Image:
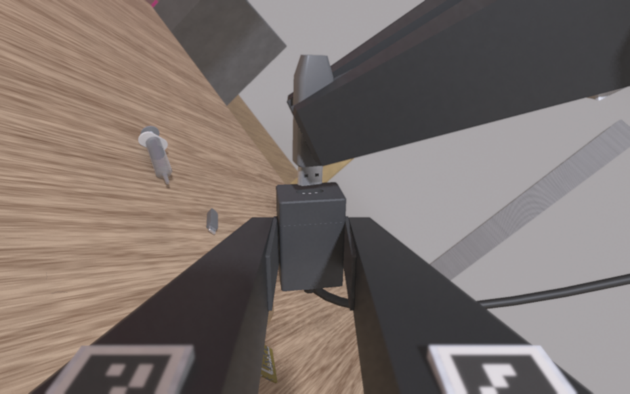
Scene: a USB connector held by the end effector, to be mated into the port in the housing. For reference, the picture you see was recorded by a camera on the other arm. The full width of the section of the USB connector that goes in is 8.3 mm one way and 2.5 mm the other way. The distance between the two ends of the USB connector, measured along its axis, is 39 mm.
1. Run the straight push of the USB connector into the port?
No. Roll the USB connector 12° clockwise, as seen from its rear end. Then push it straight in.

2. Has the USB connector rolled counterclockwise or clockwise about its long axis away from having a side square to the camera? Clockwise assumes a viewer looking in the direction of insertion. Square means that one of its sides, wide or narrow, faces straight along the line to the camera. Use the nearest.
Counterclockwise

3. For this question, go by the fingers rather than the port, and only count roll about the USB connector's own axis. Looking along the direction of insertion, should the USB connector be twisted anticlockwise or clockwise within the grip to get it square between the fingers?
clockwise

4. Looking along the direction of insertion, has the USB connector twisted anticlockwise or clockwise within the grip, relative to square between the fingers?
anticlockwise
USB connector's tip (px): (309, 183)
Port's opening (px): (309, 191)
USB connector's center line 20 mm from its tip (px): (311, 122)
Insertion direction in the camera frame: [0.00, 0.92, 0.38]
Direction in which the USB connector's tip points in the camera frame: [-0.03, 0.93, 0.36]
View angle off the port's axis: 68°
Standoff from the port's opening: 0.0026 m
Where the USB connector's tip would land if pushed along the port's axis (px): (309, 191)
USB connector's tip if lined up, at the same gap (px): (309, 183)
